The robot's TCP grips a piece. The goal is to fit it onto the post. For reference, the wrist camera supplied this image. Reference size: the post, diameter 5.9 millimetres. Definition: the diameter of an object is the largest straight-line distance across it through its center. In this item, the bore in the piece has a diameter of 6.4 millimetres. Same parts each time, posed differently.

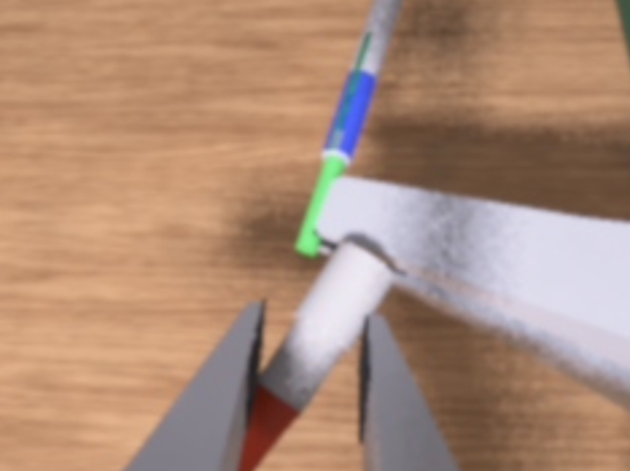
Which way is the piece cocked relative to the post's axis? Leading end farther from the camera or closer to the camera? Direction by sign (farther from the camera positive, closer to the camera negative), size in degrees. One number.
-8
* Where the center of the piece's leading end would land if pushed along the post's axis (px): [370, 251]
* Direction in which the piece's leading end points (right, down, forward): [0.56, -0.80, 0.22]

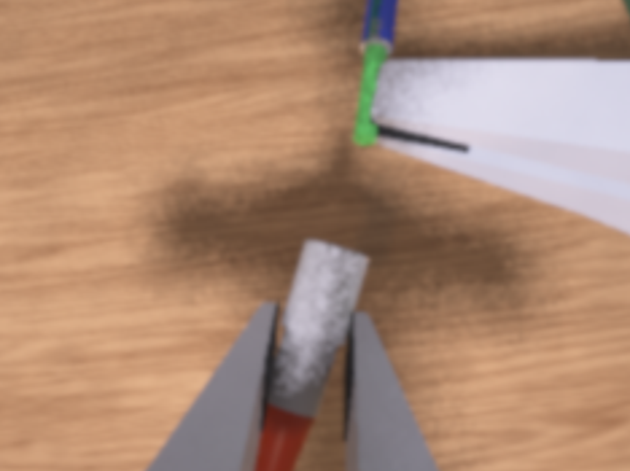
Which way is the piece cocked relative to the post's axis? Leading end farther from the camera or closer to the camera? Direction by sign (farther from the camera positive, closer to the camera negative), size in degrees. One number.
-15
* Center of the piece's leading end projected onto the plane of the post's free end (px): [352, 142]
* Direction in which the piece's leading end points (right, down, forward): [0.29, -0.95, 0.13]

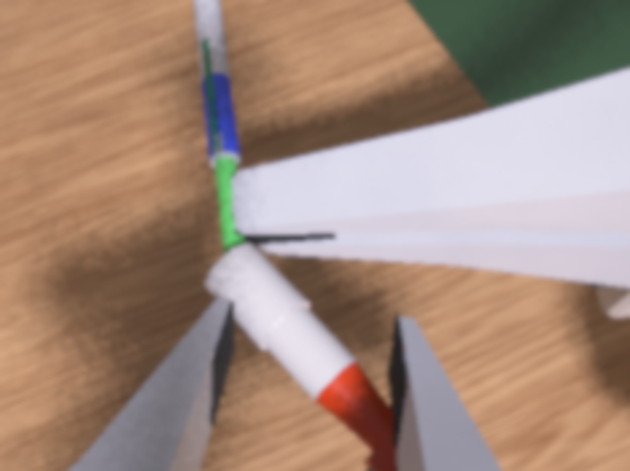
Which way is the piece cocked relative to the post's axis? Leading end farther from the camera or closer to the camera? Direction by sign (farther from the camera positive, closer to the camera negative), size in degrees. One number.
2
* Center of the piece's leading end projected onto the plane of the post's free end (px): [228, 250]
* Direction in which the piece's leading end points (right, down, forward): [-0.65, -0.64, 0.40]

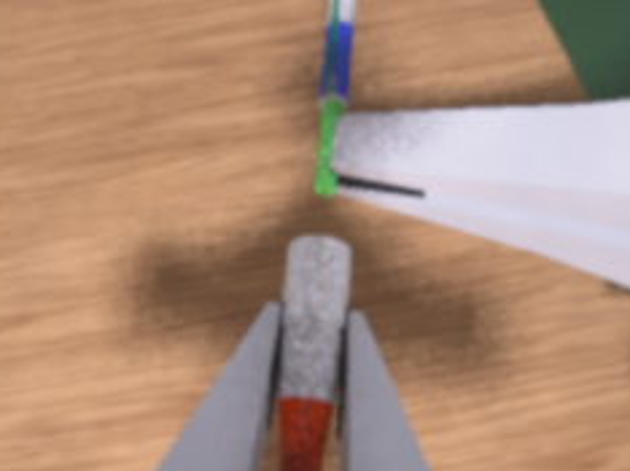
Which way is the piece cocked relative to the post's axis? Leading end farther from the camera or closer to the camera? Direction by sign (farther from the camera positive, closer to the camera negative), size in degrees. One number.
0
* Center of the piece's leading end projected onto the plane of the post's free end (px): [325, 189]
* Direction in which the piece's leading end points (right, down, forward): [0.12, -0.86, 0.49]

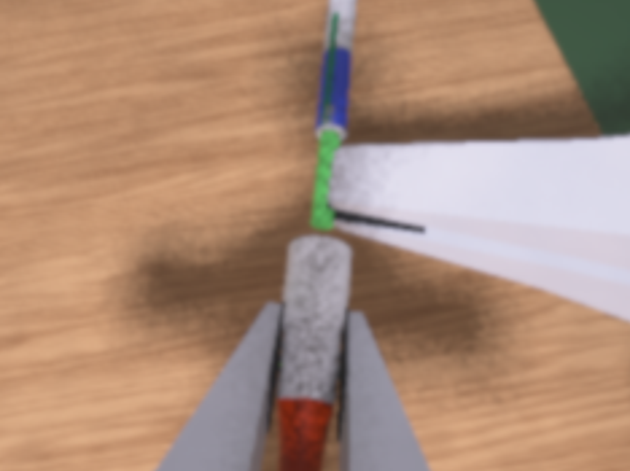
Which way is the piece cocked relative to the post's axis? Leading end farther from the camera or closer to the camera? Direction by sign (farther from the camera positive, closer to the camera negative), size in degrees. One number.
0
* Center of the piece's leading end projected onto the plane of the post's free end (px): [322, 224]
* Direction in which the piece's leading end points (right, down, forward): [0.12, -0.87, 0.49]

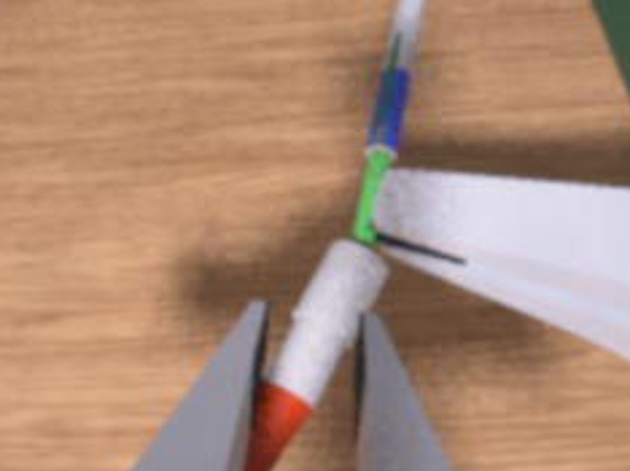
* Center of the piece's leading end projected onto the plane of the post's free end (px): [362, 241]
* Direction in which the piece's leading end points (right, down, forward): [0.48, -0.77, 0.42]

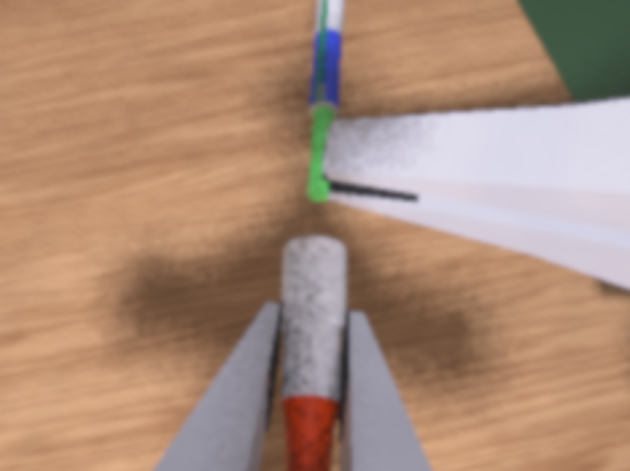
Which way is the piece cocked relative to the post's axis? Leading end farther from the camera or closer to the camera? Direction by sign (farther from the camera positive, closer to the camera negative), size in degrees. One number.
1
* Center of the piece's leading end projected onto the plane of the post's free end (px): [318, 196]
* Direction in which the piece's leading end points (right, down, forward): [0.06, -0.85, 0.53]

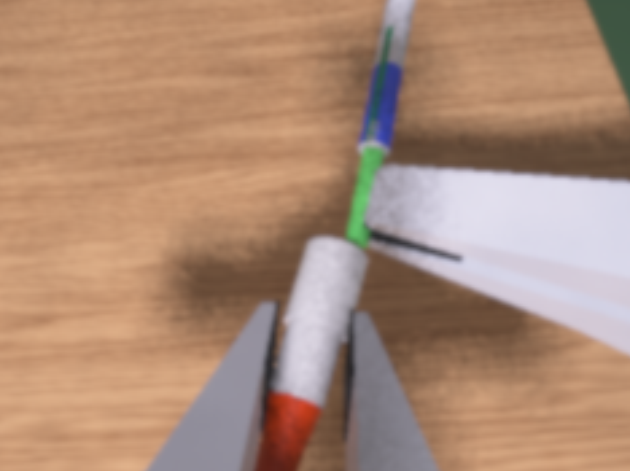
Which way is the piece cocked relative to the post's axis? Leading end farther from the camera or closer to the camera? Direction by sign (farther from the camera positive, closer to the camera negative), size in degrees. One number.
0
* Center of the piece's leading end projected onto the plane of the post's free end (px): [339, 240]
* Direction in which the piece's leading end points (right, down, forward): [0.30, -0.84, 0.45]
